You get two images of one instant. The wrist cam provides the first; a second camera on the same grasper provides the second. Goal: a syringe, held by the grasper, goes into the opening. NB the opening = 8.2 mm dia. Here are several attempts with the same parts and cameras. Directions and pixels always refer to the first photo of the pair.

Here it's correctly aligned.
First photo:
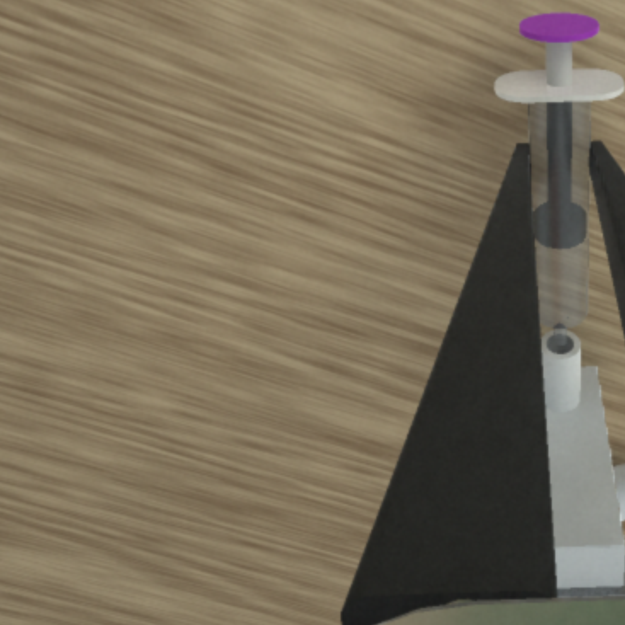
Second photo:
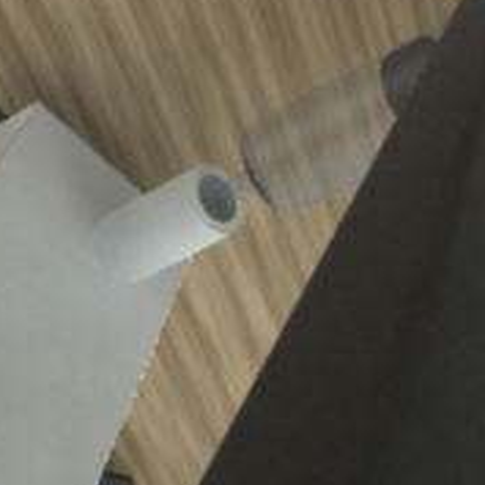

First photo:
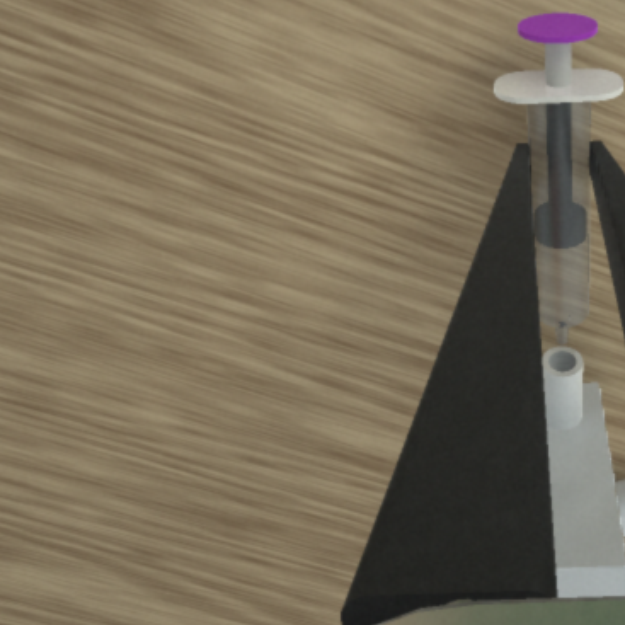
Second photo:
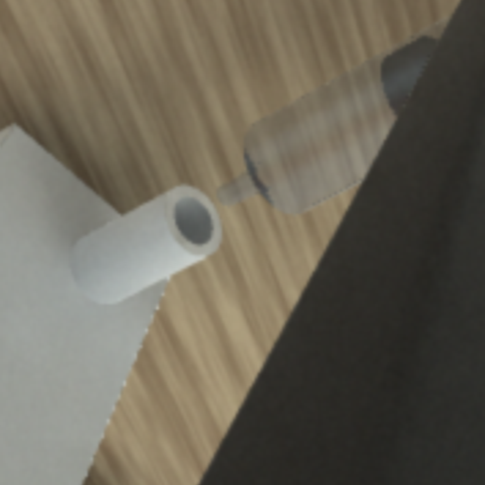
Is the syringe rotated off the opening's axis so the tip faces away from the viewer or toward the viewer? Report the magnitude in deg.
Away, 1 degree

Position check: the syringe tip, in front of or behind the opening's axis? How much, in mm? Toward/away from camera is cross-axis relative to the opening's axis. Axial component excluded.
Behind, 2.5 mm
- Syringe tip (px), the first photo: [562, 340]
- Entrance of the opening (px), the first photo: [562, 361]

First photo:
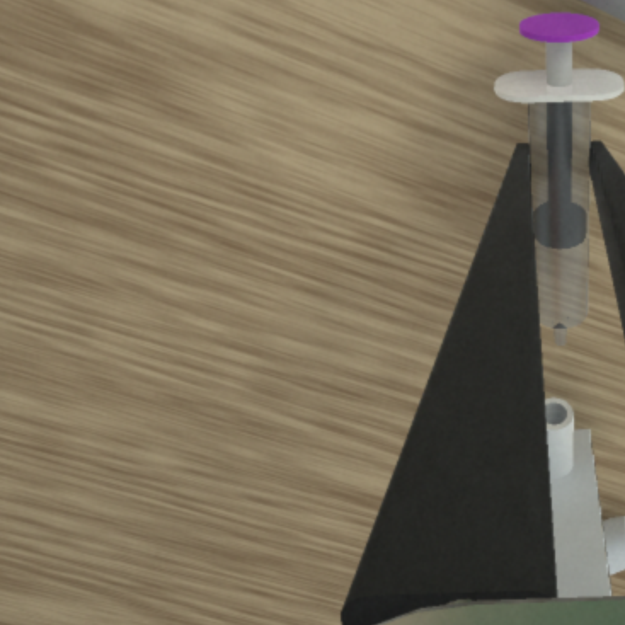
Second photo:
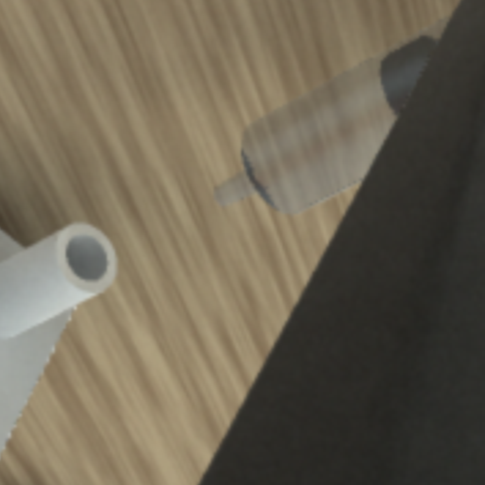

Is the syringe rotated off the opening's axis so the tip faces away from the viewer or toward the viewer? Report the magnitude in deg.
0 degrees

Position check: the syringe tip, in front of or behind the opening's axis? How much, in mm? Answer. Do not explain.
Behind, 1.2 mm
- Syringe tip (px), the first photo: [560, 341]
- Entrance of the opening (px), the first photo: [553, 413]

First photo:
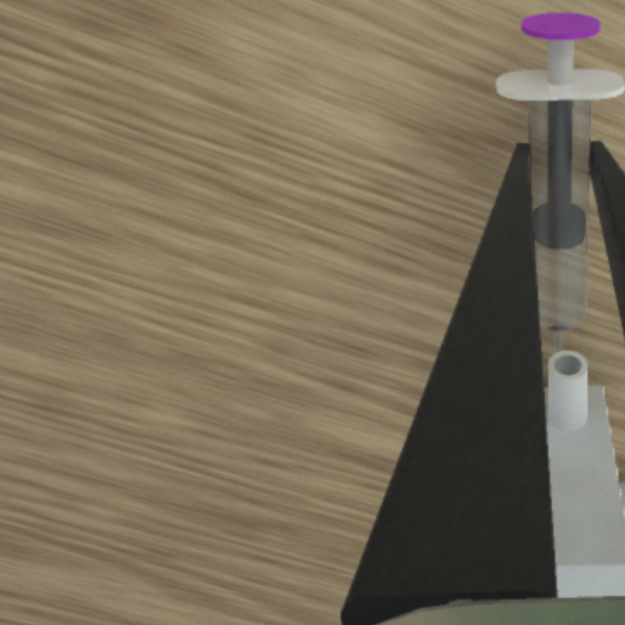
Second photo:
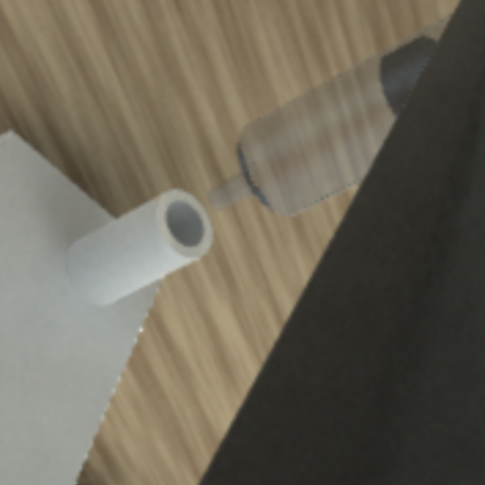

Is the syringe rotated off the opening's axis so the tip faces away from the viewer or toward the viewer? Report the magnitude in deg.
Toward, 1 degree

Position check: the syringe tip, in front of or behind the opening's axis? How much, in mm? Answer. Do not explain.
In front, 3.7 mm
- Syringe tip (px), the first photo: [557, 344]
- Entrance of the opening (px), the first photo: [567, 364]
